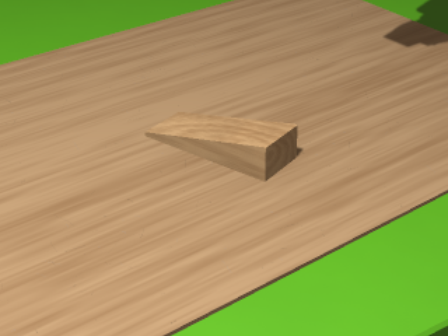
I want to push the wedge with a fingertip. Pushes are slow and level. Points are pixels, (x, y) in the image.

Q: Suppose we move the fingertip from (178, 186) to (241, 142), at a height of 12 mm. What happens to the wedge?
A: It slides, and turns counterclockwise by about 20° (seen from above).
